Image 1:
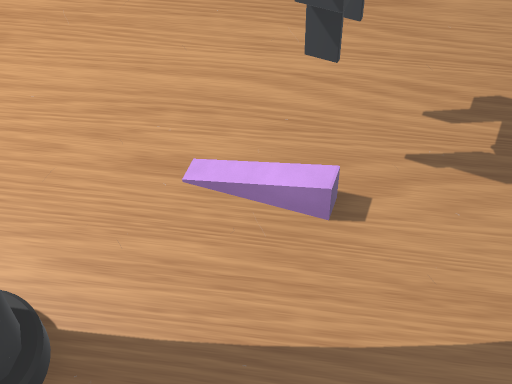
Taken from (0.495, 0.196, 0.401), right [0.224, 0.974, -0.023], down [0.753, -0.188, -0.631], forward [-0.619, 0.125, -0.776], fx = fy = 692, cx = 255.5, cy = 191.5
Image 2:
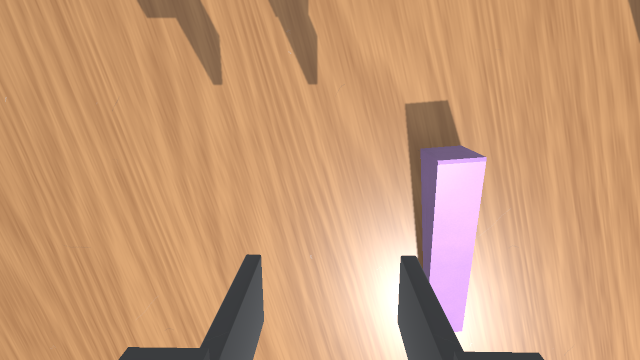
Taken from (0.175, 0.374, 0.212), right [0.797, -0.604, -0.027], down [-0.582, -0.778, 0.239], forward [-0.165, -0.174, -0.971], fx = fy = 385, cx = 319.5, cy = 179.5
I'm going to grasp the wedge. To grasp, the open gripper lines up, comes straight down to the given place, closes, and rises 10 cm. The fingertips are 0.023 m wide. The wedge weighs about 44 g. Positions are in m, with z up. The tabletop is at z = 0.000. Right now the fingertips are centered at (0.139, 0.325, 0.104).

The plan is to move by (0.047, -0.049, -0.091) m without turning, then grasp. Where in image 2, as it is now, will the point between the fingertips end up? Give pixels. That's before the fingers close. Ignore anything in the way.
(454, 221)

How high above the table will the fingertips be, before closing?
0.013 m

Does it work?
Yes.
